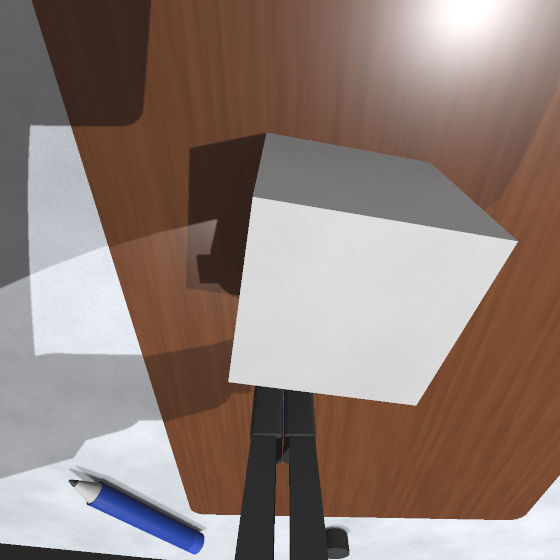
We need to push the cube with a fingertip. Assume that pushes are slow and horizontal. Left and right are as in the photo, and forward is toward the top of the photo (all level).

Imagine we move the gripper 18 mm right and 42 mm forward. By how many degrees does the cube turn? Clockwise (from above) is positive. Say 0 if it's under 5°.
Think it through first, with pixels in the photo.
The push goes from (283, 394) to (344, 303).
In the photo, it goes mostly up.
The center of mass is at (337, 262).
The push's line passes right of the center of mass.
Pushing up, right of the center of mass, turns it counterclockwise.
Answer: -10

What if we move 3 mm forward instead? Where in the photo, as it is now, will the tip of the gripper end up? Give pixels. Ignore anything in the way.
(283, 388)
